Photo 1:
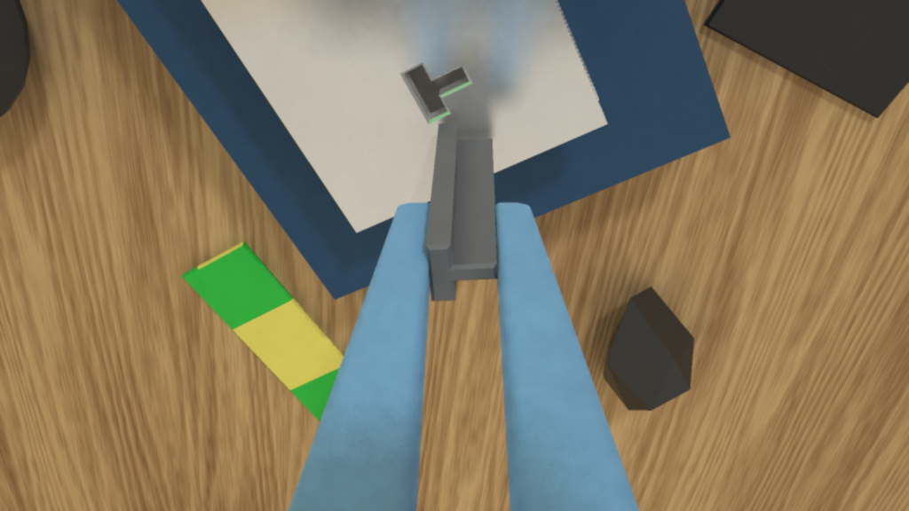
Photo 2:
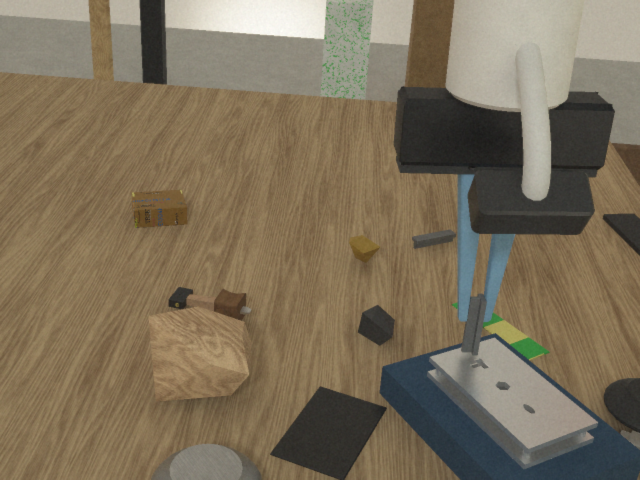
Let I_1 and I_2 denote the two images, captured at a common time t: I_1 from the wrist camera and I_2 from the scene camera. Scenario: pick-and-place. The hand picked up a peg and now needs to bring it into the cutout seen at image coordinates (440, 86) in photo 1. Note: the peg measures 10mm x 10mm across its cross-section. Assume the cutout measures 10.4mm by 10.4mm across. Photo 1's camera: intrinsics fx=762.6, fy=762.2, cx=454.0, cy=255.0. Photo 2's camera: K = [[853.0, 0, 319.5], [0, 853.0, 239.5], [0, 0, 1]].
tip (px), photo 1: [466, 145]
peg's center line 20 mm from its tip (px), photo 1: [465, 195]
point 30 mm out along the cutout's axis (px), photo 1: [432, 156]
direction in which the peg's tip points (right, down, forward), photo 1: [0.03, -0.55, 0.84]
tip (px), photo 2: [468, 351]
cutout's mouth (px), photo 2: [478, 364]
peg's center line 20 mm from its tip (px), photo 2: [472, 327]
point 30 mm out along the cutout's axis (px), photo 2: [484, 327]
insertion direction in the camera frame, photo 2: [-0.06, 0.88, 0.47]
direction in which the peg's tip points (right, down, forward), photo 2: [-0.06, 0.88, 0.47]
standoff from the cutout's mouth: 2.5 mm
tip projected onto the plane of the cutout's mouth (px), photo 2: [467, 354]
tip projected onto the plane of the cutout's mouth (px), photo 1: [466, 139]
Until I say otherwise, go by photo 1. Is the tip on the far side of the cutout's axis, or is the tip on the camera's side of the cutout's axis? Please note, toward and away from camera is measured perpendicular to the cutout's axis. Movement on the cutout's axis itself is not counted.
far side
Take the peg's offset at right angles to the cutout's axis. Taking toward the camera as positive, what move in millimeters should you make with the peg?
10.5 mm
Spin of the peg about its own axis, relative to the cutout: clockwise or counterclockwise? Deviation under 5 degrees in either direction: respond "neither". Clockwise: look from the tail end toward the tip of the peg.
clockwise
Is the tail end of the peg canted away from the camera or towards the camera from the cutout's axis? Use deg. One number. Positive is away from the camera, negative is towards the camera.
0
